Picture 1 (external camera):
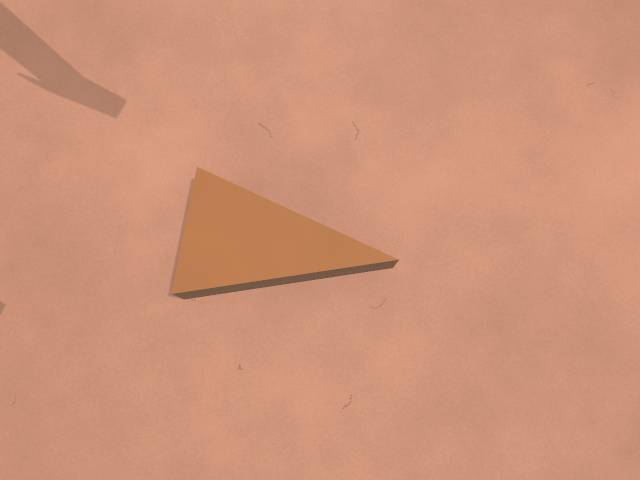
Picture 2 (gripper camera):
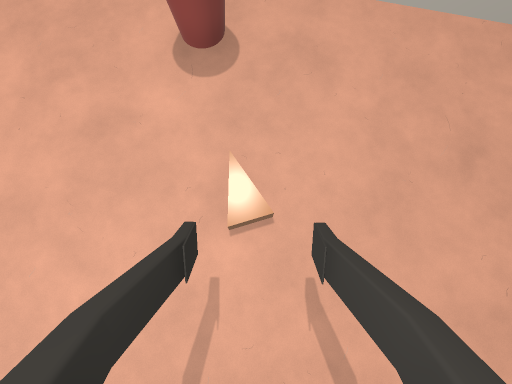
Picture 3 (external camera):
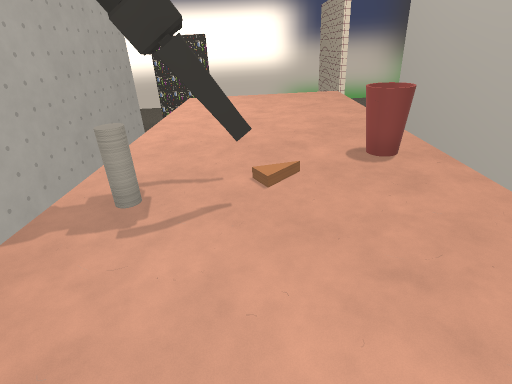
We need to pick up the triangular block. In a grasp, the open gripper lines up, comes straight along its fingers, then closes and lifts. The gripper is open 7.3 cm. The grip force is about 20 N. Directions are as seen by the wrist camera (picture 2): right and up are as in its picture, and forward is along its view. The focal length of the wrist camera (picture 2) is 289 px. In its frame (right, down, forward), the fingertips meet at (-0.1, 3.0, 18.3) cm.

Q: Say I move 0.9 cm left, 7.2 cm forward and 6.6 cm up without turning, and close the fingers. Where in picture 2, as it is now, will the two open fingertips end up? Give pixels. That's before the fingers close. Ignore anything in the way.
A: (203, 150) and (285, 151)

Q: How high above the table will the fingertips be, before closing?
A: 3.3 cm

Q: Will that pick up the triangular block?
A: No.

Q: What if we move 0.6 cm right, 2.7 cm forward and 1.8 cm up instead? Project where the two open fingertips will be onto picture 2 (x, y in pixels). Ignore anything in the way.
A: (213, 208) and (314, 208)

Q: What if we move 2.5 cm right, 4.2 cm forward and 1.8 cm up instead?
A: (240, 206) and (333, 206)
